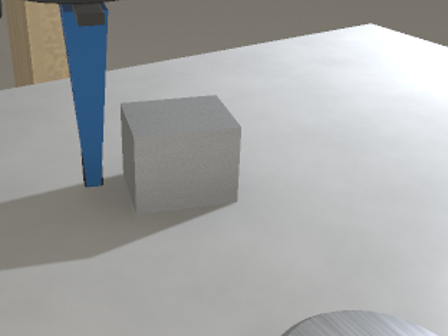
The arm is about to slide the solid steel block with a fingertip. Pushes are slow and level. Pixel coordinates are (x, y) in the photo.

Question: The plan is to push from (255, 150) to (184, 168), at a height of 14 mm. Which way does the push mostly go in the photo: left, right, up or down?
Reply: left

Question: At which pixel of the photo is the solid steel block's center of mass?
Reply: (178, 152)

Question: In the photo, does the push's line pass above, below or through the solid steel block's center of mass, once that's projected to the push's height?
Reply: Through it

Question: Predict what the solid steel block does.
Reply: It slides along with almost no turn.
